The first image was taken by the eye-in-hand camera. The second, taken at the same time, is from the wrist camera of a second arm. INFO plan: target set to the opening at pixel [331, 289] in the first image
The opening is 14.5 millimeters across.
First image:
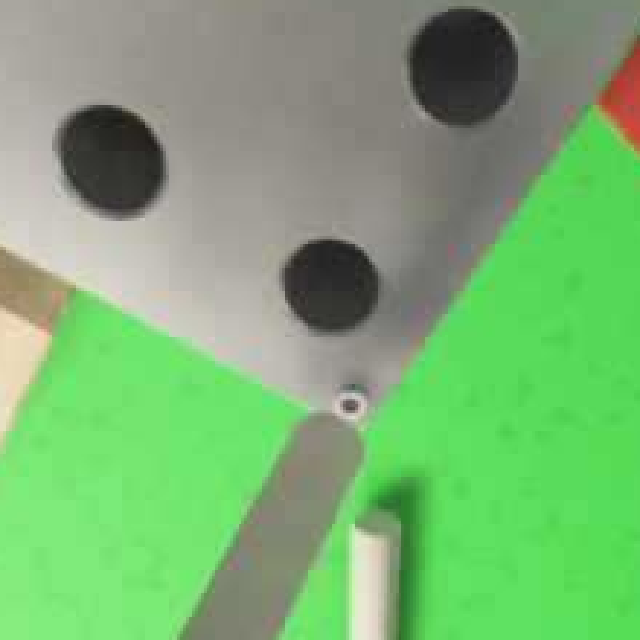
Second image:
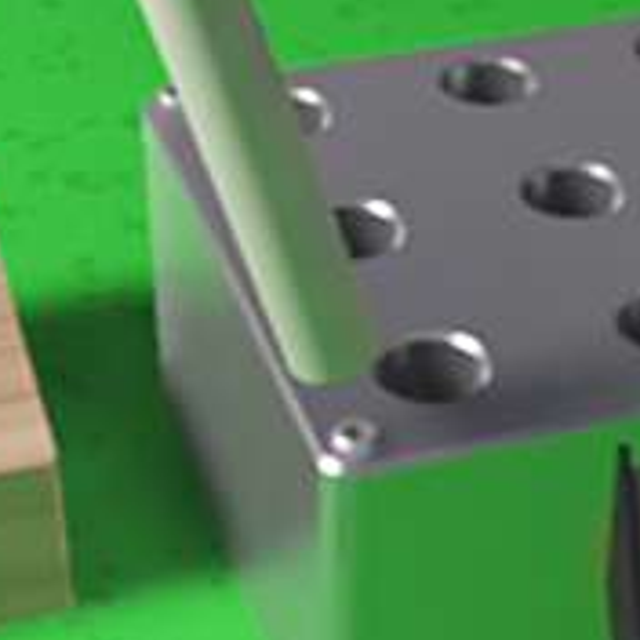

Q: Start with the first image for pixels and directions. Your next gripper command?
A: Tilt the grasped tube's tail end 16° right and 10° towards the camera, pivoting on its tip. Shift the grasped tube 1.5 mm left and 18.7 mm towards the camera. Then slide it straight in.
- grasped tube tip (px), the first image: [330, 440]
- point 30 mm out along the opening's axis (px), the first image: [323, 388]
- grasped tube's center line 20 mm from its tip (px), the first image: [285, 527]
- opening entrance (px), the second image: [431, 366]
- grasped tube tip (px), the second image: [337, 359]
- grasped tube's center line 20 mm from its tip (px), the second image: [284, 223]
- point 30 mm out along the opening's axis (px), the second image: [436, 174]
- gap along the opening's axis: 11.8 mm
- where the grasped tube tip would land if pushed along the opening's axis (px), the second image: [337, 433]
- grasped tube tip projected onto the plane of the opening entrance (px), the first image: [333, 401]
